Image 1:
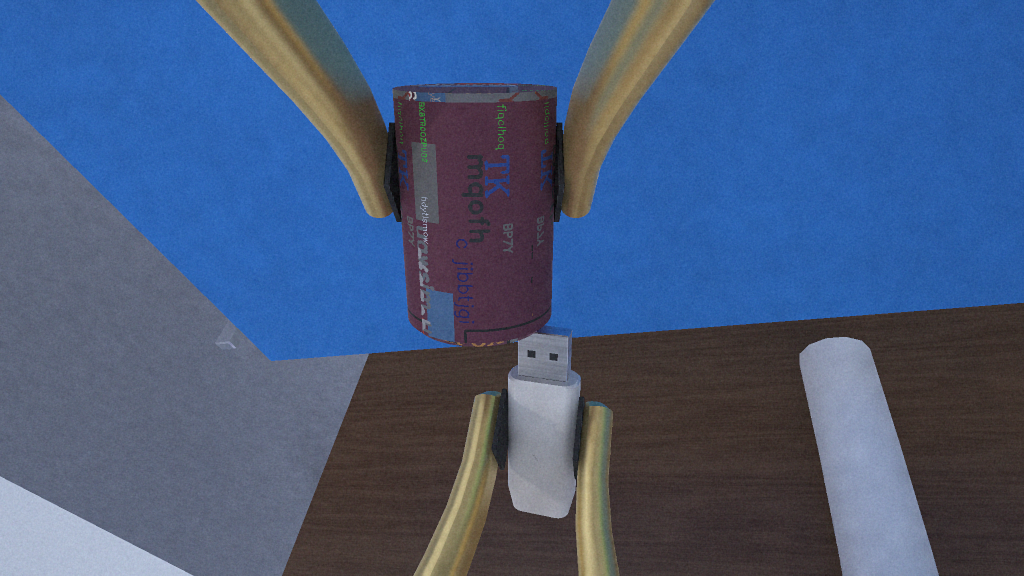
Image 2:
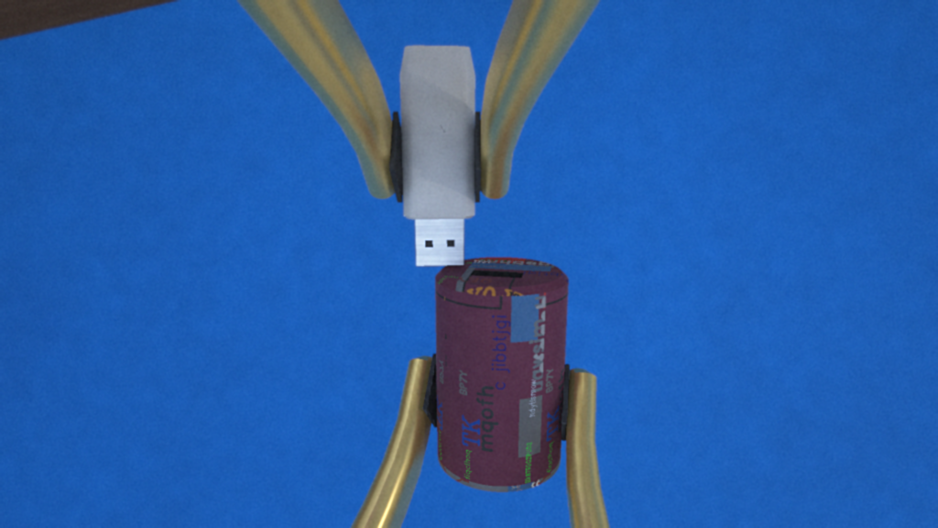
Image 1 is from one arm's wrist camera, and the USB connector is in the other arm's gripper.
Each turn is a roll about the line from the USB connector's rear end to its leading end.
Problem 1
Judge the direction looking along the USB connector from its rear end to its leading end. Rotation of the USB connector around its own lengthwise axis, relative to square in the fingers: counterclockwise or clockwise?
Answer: Counterclockwise
